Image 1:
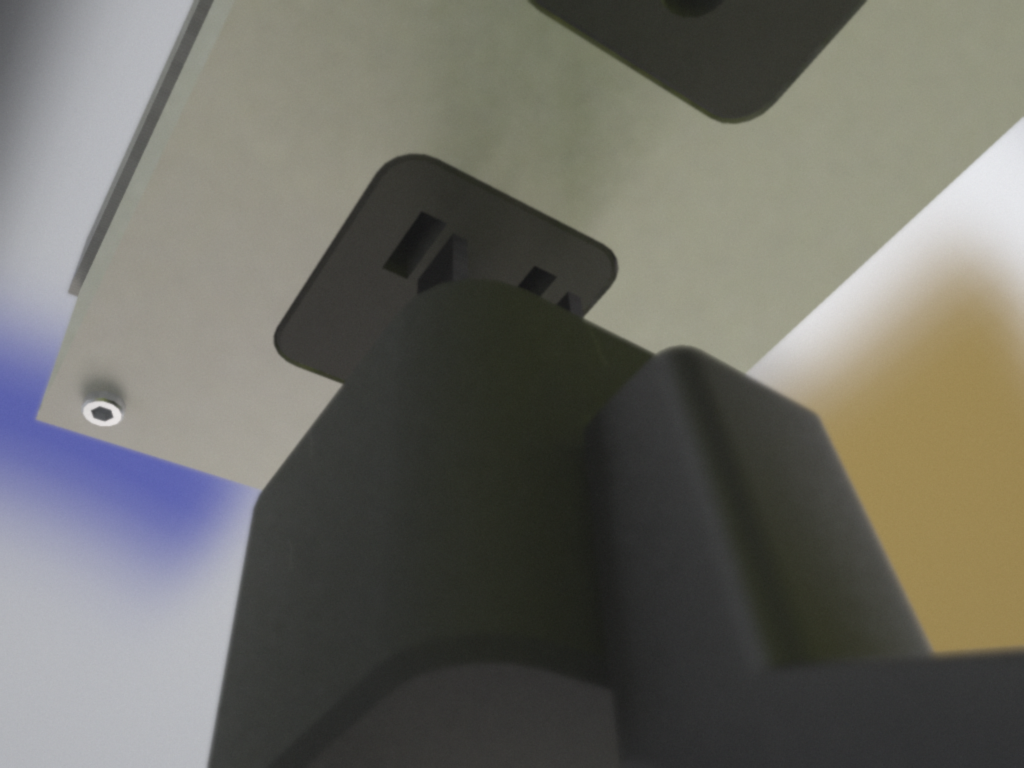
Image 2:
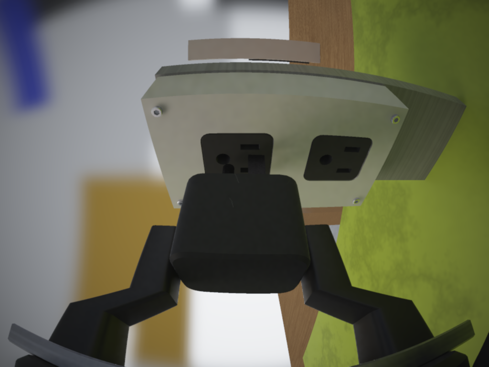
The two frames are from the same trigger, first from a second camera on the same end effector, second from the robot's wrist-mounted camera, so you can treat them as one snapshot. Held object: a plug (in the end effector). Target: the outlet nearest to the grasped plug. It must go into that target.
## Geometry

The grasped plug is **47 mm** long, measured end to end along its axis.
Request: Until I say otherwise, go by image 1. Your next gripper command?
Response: Tilt the plug's back end 2.8° right, pivoting on its tip. Shift the plug 3 mm left and 1 mm to the far side. Then slide it straight in.
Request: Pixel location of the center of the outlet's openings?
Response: (443, 307)
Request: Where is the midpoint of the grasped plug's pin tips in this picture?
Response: (471, 321)
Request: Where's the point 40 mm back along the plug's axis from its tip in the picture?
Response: (478, 707)
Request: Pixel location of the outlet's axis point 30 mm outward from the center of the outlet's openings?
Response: (459, 553)
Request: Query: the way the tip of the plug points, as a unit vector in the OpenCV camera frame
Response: [-0.04, -0.71, 0.70]
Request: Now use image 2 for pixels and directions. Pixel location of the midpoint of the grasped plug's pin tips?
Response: (243, 167)
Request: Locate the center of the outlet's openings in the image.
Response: (237, 159)
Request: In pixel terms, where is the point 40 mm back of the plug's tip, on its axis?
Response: (240, 256)
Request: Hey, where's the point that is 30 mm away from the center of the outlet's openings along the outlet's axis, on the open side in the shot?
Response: (236, 219)
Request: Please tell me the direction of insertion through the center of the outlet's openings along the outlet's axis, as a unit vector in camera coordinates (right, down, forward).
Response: [-0.02, -0.73, 0.68]
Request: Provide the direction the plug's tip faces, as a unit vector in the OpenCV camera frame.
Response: [0.02, -0.71, 0.71]
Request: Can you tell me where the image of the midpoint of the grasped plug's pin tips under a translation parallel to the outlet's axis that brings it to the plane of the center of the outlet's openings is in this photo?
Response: (242, 161)
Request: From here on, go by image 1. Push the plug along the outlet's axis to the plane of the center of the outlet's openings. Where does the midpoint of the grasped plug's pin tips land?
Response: (468, 297)
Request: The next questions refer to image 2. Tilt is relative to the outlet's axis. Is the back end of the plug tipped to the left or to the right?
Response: left
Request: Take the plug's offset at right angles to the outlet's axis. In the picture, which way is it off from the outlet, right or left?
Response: right
